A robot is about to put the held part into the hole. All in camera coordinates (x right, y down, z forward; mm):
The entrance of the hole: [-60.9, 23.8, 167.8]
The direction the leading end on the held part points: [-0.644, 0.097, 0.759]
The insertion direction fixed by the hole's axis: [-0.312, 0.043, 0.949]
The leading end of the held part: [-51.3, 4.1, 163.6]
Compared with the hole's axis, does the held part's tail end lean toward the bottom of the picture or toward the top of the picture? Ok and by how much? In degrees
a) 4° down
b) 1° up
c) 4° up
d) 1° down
c

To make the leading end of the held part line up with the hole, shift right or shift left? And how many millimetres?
7.6 mm left

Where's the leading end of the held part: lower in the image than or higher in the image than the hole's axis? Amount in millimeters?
19.6 mm higher

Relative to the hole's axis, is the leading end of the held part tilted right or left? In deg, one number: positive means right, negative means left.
-22
